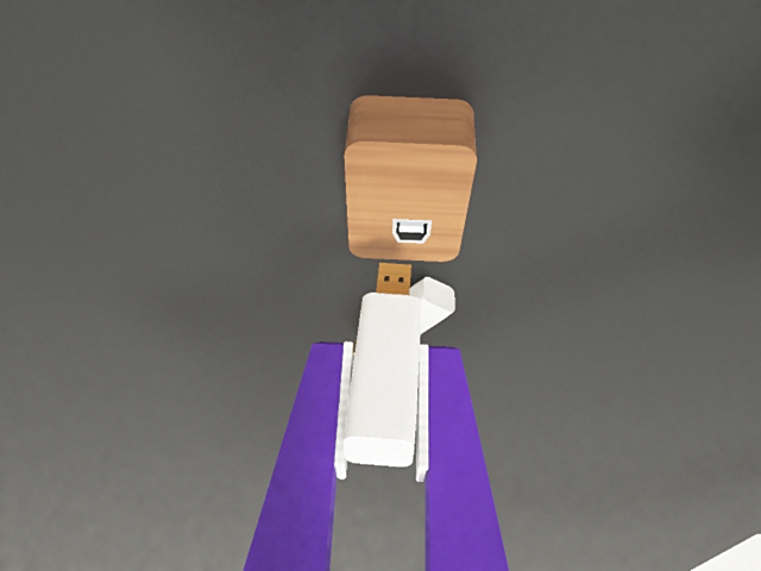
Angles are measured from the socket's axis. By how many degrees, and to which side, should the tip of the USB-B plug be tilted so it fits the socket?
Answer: 2° to the left
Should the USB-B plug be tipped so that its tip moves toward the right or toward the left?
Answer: Its tip should move toward the left.
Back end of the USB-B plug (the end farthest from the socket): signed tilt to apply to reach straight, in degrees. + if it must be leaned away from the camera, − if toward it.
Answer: 9°
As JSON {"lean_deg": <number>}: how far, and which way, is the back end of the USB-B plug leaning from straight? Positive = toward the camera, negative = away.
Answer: {"lean_deg": 9}
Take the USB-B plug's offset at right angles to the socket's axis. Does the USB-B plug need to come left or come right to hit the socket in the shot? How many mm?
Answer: Right, 4.0 mm
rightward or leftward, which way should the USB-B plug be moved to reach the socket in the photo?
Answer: rightward
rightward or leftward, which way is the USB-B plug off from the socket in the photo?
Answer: leftward
